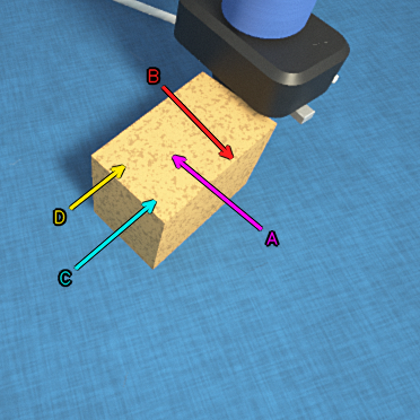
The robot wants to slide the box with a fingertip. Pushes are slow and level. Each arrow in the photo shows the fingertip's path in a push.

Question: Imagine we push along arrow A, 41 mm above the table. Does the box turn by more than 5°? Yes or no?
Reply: No

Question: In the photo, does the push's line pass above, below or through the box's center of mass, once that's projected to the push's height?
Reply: Through it

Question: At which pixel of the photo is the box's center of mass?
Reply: (177, 171)

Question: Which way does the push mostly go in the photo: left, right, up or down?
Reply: left

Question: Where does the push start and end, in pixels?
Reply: From (260, 228) to (174, 157)
